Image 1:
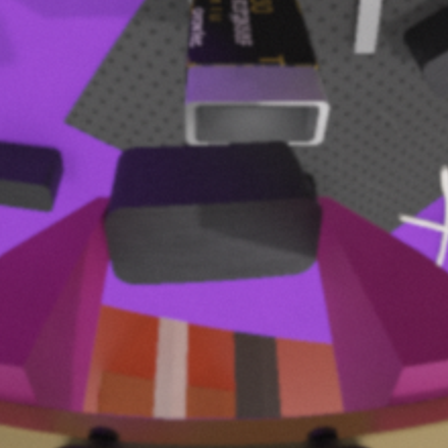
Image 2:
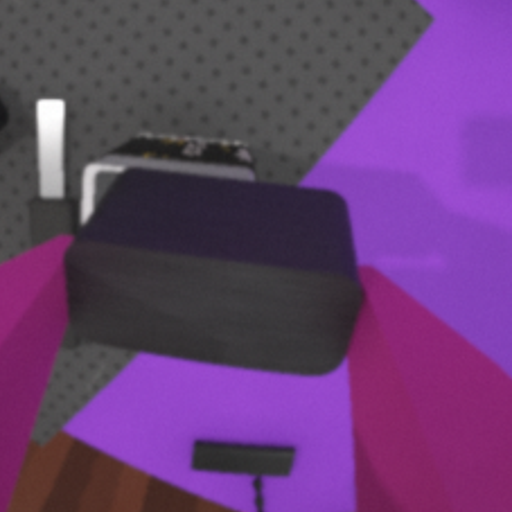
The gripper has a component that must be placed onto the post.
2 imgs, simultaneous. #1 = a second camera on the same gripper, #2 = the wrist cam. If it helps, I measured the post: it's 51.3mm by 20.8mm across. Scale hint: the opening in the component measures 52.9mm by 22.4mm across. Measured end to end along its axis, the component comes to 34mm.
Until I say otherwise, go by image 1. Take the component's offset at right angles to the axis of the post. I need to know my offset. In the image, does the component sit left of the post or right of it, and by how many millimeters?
Left of it, 17.8 mm

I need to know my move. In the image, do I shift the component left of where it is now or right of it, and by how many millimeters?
Right of it, 17.8 mm

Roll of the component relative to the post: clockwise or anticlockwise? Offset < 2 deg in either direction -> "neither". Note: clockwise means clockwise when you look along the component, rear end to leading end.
neither

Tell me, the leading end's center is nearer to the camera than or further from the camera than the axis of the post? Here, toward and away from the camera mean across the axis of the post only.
further

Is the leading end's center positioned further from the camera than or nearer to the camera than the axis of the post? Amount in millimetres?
further, 1.4 mm

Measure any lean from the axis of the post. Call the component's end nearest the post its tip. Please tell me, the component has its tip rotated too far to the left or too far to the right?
Too far to the left.

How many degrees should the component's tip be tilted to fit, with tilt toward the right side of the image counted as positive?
5°

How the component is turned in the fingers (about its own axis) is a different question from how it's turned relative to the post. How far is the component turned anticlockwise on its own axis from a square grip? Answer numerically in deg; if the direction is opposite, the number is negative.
1

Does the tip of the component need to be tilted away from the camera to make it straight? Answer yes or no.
no
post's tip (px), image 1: (256, 124)
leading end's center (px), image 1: (207, 180)
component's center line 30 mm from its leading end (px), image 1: (214, 236)
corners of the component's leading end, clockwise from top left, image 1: (115, 147), (296, 139), (290, 208), (123, 217)
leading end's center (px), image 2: (227, 226)
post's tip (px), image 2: (167, 206)
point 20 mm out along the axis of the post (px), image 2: (157, 223)
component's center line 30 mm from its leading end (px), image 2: (208, 303)
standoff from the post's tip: 25.1 mm
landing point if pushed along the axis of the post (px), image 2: (228, 204)
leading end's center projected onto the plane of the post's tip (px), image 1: (207, 129)
